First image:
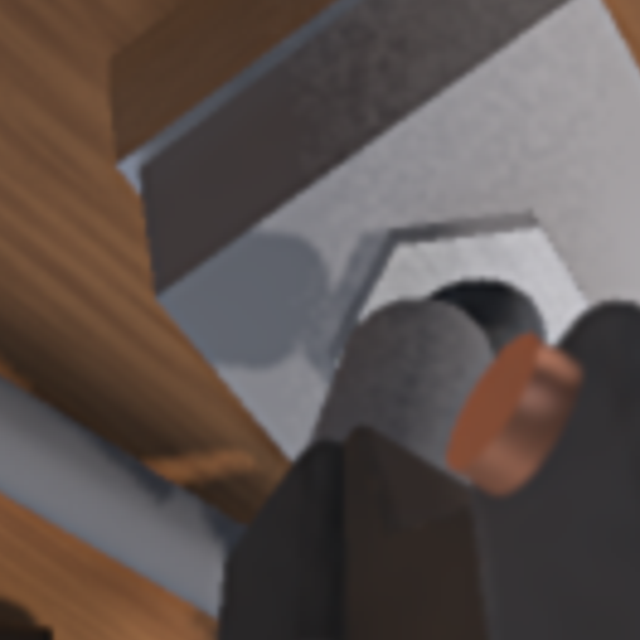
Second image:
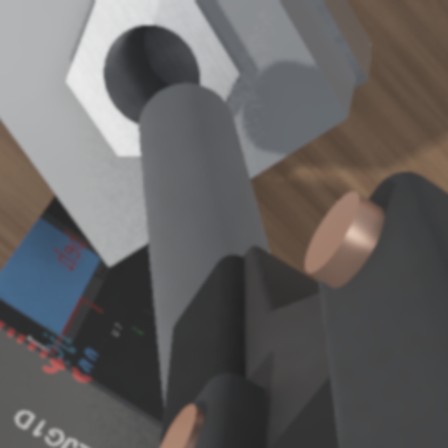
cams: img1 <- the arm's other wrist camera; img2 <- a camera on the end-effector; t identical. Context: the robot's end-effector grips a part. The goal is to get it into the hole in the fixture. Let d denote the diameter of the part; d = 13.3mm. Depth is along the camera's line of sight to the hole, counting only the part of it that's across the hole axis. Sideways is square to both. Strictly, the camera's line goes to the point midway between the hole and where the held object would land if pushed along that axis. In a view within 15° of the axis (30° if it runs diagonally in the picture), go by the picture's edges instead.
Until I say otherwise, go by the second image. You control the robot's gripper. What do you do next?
Tilt the part's rear end 15° to the left and 11° toward the top of the picture, pivoting on its tip. Shift the part 7.4 mm to the left and 4.5 mm toward the top of the picture. Then guide it straight in.
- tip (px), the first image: (417, 374)
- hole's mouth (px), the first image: (470, 350)
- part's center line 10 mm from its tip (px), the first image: (407, 413)
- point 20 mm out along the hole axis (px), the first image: (519, 464)
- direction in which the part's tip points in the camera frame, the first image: [0.12, -0.49, 0.86]
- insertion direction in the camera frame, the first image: [-0.14, -0.64, 0.75]
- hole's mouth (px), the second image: (151, 77)
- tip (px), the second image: (186, 131)
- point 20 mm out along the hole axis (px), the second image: (117, 108)
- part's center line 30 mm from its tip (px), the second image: (207, 244)
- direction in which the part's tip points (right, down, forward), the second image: [-0.12, -0.65, 0.75]
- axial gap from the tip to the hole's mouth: 11.8 mm
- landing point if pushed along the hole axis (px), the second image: (201, 111)
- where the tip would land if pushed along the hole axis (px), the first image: (393, 311)
